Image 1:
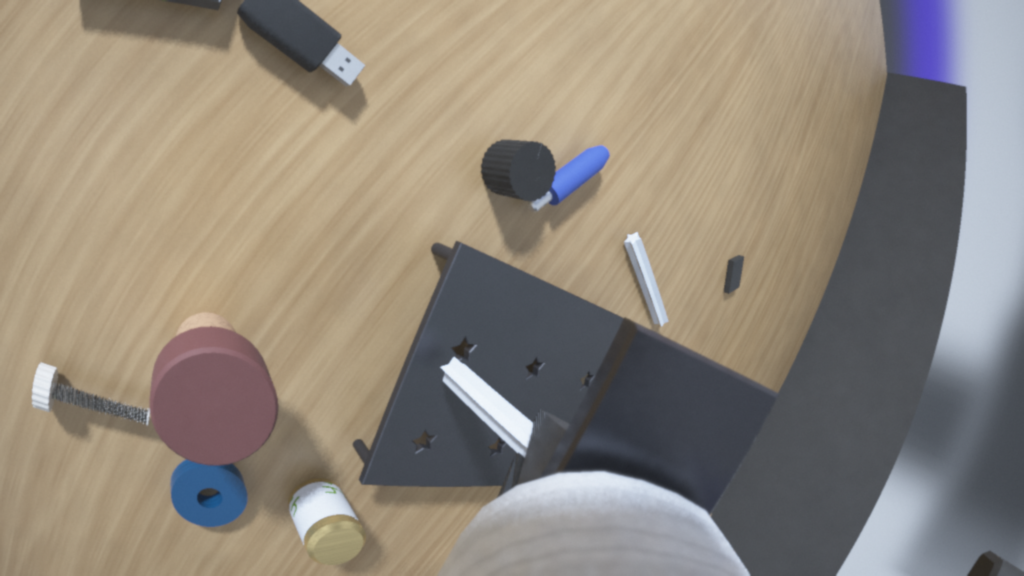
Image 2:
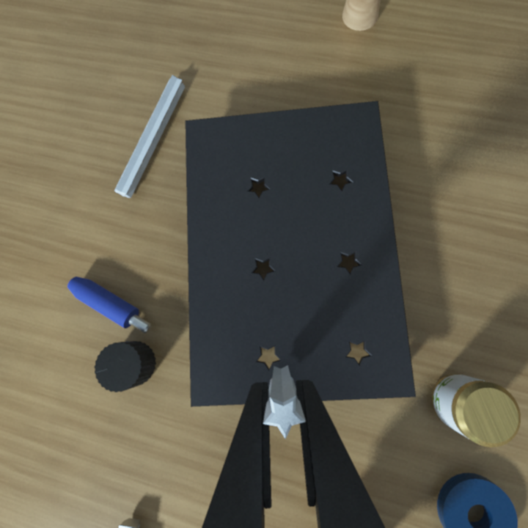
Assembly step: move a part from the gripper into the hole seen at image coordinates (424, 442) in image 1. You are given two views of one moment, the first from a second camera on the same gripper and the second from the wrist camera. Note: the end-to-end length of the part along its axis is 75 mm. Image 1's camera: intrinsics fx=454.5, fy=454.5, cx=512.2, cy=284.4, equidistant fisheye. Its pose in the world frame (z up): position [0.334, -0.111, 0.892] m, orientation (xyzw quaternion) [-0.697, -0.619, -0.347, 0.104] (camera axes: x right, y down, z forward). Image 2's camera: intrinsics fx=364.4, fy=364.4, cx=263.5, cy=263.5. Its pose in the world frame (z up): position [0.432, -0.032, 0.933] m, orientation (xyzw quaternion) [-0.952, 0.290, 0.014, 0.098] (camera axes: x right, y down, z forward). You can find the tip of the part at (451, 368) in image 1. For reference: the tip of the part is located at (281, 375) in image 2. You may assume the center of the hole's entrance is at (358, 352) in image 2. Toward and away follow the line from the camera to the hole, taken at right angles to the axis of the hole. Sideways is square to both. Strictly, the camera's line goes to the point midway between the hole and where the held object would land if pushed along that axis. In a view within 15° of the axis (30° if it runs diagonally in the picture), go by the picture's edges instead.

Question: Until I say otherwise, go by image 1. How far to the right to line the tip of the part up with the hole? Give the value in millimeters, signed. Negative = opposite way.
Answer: -26.4
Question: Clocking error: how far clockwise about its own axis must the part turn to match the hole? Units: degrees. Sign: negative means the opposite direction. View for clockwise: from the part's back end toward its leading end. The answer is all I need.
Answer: 0
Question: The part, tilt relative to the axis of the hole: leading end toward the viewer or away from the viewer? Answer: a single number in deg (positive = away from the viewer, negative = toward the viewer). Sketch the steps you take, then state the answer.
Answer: If it were straight, the part would be seen about 42° from end-on
It's seen about 42° from end-on
Its back end leans 42 - 42 = 0°
Final answer: 0
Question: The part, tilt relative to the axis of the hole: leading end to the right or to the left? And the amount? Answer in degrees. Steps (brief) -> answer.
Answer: Leading end at (451, 368)
30 mm back along its center line: (500, 414)
If it were straight, that would be at (502, 410)
The difference has a component of 4.0 px to the left
At about 3.28 px/mm, that's 4.0 / 3.28 = 1.2 mm
Its back end leans asin(1.2 / 30) = 2° that way, so its leading end points to the right
Final answer: right, 2°
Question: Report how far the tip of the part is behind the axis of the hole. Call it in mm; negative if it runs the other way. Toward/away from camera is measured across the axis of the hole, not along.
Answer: -22.8
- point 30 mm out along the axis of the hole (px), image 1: (466, 487)
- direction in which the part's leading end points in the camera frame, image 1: [-0.59, -0.33, 0.74]
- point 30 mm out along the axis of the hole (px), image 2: (372, 356)
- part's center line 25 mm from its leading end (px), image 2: (282, 383)
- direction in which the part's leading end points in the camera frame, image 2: [0.04, 0.18, 0.98]
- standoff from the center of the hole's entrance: 6.5 mm
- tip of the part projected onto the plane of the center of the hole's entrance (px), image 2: (282, 373)
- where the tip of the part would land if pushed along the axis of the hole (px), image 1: (441, 361)
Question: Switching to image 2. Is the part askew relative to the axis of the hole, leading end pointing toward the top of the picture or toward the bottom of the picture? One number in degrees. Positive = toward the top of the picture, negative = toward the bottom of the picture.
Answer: 0
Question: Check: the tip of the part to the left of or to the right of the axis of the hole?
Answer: left
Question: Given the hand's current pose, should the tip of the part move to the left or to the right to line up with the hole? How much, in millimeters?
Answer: right, 33.6 mm
